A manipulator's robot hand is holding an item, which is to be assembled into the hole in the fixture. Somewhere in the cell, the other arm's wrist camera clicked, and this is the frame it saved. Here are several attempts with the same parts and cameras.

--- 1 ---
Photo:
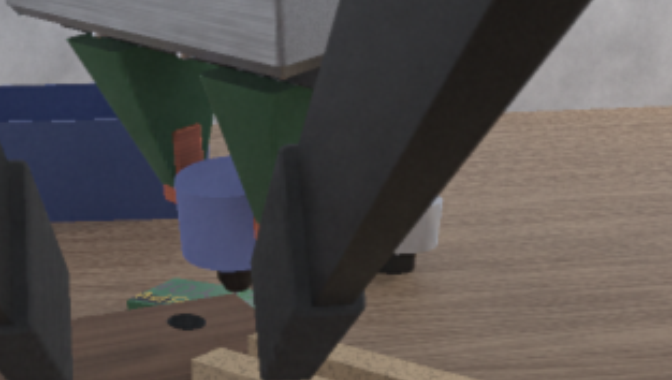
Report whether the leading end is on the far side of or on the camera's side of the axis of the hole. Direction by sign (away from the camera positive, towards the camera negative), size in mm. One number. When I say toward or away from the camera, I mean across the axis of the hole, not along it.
-0.2

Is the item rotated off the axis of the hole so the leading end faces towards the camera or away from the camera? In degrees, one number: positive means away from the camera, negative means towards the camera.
+6

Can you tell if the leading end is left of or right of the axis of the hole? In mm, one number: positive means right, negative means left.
+13.6
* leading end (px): (237, 286)
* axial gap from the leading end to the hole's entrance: 11.5 mm

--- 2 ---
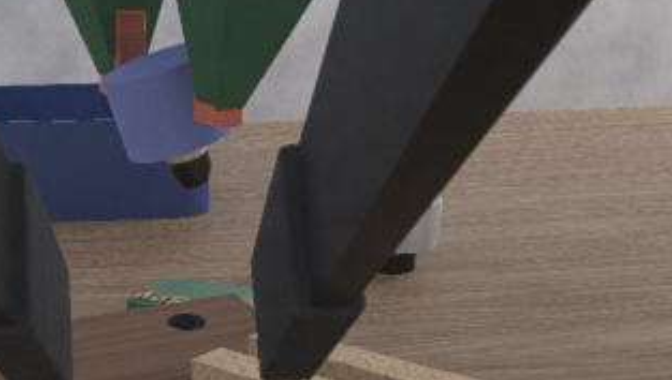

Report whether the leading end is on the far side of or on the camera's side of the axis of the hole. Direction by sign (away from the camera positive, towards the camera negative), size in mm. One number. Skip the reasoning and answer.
-1.5

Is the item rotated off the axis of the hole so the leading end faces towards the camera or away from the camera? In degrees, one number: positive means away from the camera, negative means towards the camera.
+2

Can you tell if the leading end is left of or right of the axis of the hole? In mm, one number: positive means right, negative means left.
+1.1
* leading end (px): (195, 182)
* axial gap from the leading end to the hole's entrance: 40.2 mm

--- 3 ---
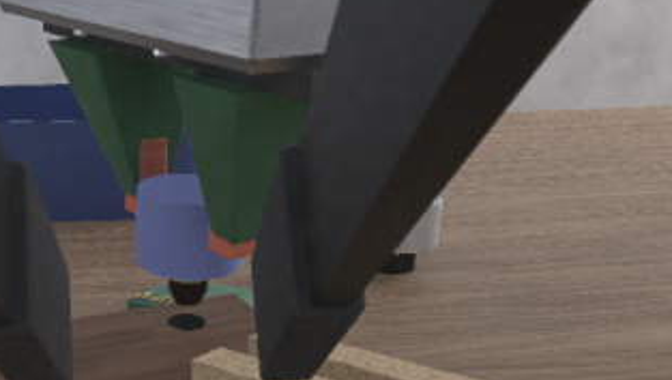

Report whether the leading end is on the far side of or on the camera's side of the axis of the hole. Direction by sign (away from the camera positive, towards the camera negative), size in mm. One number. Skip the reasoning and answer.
0.0

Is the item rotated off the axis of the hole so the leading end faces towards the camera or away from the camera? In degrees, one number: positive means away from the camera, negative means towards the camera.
0

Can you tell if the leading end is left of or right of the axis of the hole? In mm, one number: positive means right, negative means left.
0.0
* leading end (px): (187, 301)
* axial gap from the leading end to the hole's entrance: 6.3 mm

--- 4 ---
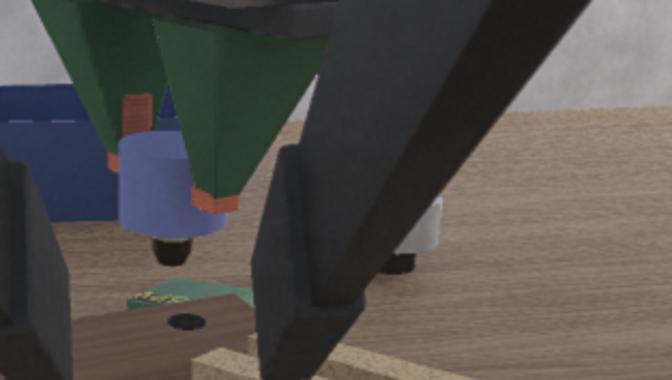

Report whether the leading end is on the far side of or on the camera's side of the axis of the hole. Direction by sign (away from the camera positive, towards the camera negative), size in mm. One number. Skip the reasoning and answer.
-1.4

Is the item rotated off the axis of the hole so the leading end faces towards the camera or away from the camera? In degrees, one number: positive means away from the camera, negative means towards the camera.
0

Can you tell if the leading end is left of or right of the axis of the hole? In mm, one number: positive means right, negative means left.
-4.6
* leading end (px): (171, 262)
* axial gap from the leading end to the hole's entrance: 18.1 mm

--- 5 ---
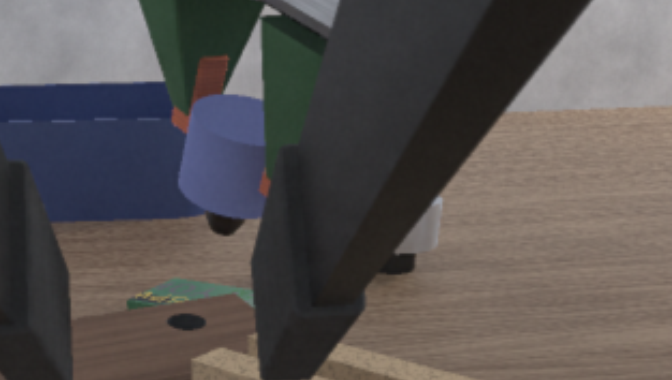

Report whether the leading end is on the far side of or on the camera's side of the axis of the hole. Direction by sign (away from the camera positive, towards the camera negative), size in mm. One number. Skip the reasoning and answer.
+3.8

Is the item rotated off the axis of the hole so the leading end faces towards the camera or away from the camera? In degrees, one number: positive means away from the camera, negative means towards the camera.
+12

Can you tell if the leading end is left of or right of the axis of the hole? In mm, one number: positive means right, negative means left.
+8.7
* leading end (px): (222, 228)
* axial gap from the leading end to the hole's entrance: 26.3 mm

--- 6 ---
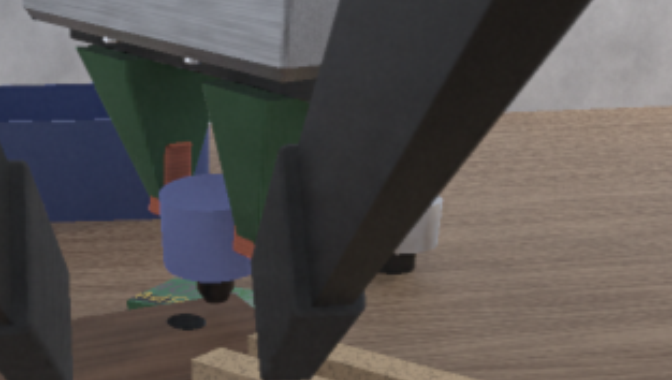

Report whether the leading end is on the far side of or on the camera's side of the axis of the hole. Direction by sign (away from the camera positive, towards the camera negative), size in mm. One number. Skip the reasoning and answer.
+8.2

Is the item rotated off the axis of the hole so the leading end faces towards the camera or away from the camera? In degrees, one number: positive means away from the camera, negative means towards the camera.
+4

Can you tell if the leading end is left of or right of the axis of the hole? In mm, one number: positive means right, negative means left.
+8.0
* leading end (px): (216, 298)
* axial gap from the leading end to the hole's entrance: 4.0 mm
